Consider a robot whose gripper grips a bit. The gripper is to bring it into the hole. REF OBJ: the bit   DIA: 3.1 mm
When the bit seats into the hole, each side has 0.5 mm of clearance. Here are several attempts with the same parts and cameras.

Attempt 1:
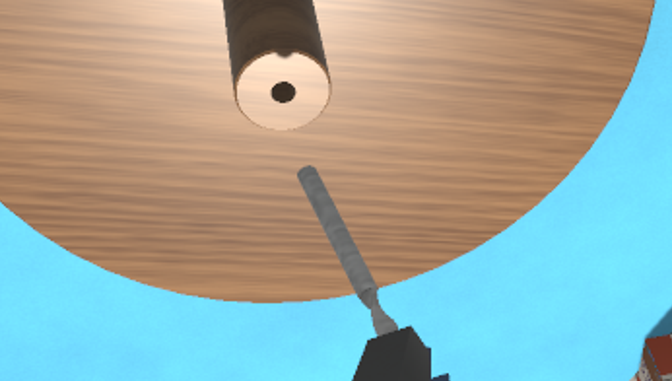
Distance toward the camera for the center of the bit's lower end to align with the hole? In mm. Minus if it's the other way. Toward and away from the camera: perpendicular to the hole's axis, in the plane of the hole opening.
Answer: 1
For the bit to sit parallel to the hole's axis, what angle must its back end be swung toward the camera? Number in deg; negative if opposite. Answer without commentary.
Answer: 4
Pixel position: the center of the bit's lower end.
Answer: (306, 172)

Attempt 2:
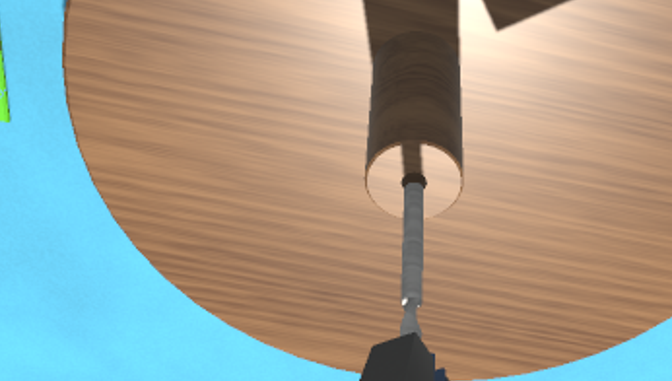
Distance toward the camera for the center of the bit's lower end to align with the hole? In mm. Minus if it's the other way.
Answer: 0
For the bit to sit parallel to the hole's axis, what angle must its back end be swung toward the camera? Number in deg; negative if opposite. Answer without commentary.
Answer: 0
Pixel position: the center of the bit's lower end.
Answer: (413, 188)

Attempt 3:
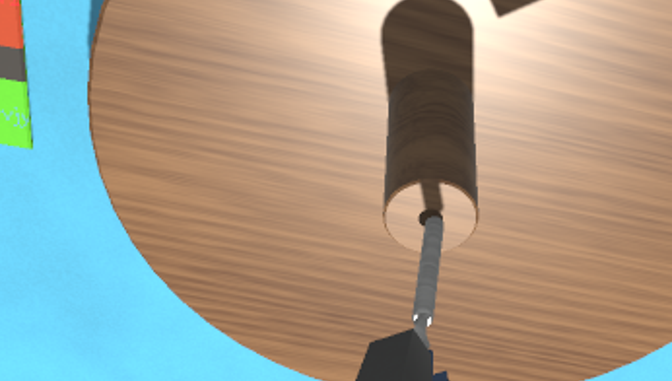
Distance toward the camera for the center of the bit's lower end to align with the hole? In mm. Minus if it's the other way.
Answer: -1
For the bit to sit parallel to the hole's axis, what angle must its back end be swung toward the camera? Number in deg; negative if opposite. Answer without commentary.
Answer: -8
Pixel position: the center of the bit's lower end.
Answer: (434, 223)

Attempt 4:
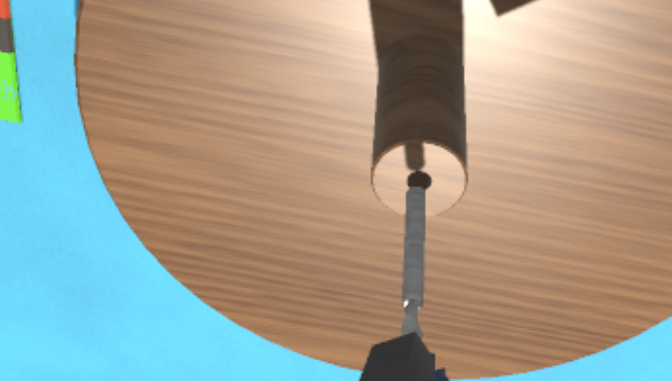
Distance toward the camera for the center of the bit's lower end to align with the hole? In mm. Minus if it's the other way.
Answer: -1
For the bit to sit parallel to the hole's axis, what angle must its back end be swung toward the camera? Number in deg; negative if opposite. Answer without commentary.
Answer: -1
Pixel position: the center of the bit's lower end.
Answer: (416, 192)

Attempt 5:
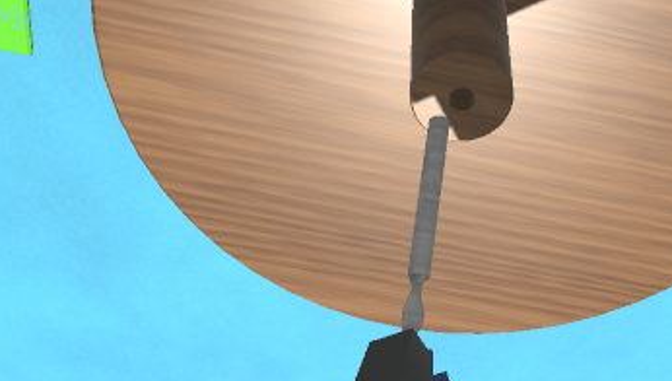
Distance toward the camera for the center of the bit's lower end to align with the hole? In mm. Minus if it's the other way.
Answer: -2
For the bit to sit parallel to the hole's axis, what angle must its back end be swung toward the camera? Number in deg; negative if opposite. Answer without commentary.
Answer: 20
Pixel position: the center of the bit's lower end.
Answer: (439, 120)
